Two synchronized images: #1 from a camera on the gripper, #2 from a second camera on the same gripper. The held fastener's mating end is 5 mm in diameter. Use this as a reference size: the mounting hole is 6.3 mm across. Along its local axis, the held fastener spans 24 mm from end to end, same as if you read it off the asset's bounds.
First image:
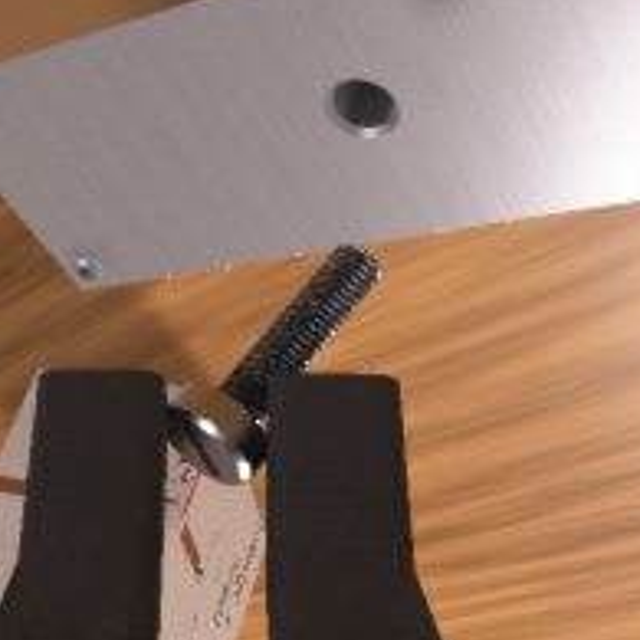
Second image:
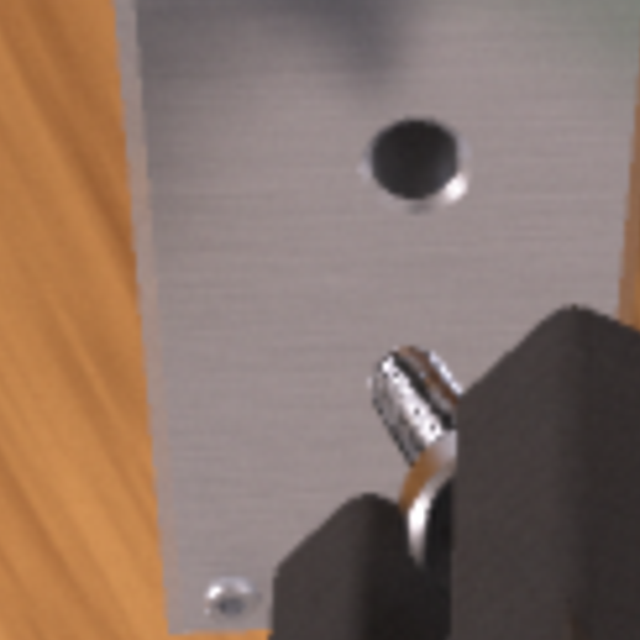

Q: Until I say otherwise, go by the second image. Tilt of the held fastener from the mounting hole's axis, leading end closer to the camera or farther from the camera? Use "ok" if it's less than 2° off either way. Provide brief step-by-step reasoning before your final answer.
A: Leading end at (407, 383)
10 mm back along its center line: (441, 437)
If it were straight, that would be at (419, 485)
The difference has a component of 38.7 px closer to the camera
At about 13.01 px/mm, that's 38.7 / 13.01 = 3.0 mm
Its tail end leans asin(3.0 / 10) = 17° that way, so its leading end points farther from the camera
Answer: farther
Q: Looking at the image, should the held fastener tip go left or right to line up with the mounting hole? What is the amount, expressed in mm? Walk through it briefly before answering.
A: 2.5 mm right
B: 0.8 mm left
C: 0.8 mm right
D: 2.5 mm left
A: Leading end at (407, 383), mounting hole at (416, 166)
Gap along the axis ≈ 19.4 mm
Pushed straight in, it lands at (387, 214)
Its miss has a component of 35.4 px left
Scale that way ≈ 14.43 px/mm
Offset = 35.4 / 14.43 = 2.5 mm
Answer: A
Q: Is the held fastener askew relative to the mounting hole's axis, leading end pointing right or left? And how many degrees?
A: left, 10°
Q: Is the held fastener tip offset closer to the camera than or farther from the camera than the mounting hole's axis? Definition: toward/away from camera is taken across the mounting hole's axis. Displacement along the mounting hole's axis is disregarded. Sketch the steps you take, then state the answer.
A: The second image: leading end at (407, 383), mounting hole at (416, 166)
The first image: leading end at (359, 262), mounting hole at (361, 109)
Let g be the gap along the axis, d the offset away from the second image's camera, and s the offset to the right in the second image
s ≈ -2.5 mm
In the second image it looks 13.3 mm out along the axis: 0.53 g + 0.85 d + 0.01 s = 13.3
In the first image it looks 13.0 mm out along the axis: 0.7 g - 0.51 d - 0.49 s = 13.0
Solving: g = 19.4 mm, d = 3.6 mm
Answer: farther
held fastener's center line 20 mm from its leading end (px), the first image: (230, 415)
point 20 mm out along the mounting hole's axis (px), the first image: (311, 258)
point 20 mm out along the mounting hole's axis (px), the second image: (441, 338)
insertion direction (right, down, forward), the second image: [-0.06, -0.64, 0.77]
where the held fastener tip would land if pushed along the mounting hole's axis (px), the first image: (404, 116)
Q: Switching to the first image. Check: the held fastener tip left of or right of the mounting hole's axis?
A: right
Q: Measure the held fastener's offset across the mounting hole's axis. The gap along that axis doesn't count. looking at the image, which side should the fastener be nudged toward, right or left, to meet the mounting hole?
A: left
